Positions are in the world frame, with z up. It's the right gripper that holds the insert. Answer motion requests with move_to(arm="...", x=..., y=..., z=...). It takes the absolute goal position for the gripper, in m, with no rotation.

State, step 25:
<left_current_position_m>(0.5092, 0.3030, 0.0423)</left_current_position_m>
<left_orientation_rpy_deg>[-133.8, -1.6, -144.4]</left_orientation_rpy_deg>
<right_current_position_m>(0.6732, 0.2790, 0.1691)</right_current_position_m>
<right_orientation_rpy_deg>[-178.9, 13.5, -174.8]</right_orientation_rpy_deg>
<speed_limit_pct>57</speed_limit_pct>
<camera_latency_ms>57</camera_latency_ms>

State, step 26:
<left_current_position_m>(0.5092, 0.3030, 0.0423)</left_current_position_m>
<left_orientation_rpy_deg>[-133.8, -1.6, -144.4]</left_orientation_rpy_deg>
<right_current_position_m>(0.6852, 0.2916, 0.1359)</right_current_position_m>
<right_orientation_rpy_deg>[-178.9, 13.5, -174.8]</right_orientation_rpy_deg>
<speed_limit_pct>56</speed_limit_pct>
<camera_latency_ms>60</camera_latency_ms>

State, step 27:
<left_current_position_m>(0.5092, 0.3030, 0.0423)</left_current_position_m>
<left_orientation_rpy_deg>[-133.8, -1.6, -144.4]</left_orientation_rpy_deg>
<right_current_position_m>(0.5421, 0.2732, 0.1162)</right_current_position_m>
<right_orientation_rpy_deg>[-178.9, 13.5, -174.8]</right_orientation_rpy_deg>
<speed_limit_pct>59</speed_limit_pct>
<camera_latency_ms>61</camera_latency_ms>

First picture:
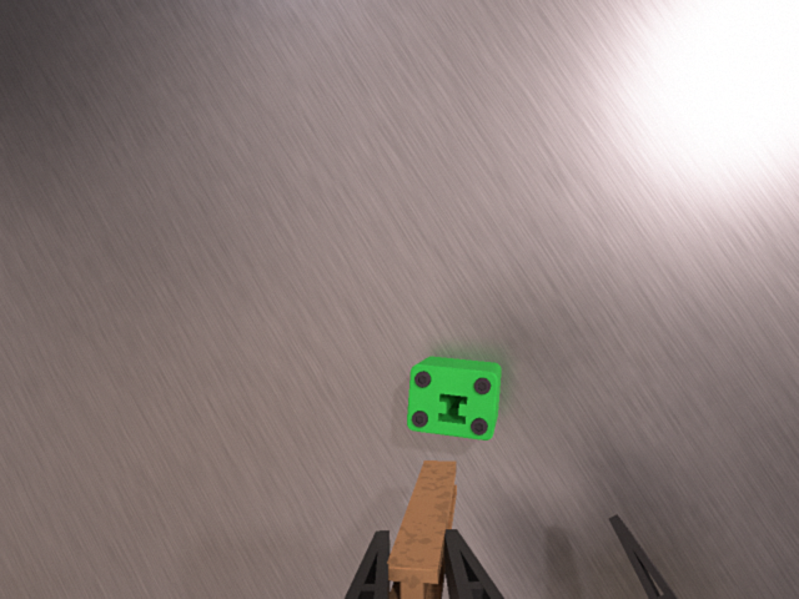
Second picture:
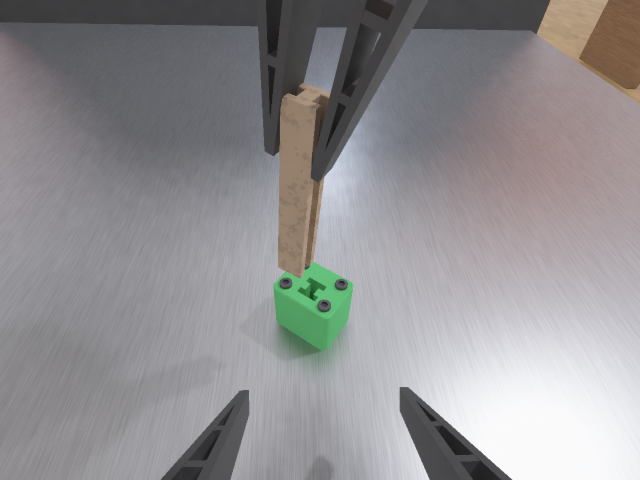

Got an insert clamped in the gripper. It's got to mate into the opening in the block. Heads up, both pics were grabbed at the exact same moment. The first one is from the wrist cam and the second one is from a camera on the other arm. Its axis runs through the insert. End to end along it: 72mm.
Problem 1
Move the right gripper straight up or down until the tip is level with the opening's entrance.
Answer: move_to(arm="right", x=0.5421, y=0.2732, z=0.0818)
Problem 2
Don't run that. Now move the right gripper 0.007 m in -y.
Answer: move_to(arm="right", x=0.5421, y=0.2662, z=0.1162)
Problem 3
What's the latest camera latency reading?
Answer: 61 ms
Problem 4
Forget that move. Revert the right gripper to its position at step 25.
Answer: move_to(arm="right", x=0.6732, y=0.2790, z=0.1691)
